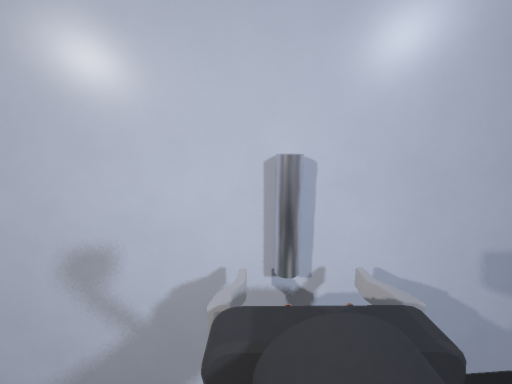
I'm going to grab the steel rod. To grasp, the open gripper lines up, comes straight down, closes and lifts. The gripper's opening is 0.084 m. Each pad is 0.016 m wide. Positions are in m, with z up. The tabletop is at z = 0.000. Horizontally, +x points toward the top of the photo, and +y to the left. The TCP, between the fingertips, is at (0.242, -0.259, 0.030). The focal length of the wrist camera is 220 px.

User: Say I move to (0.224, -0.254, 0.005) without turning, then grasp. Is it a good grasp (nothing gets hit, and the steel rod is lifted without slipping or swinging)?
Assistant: No

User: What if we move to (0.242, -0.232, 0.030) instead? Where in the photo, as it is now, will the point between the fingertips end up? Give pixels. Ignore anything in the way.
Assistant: (265, 277)

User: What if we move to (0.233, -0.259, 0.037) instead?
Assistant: (302, 294)

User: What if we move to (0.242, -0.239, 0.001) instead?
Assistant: (273, 258)
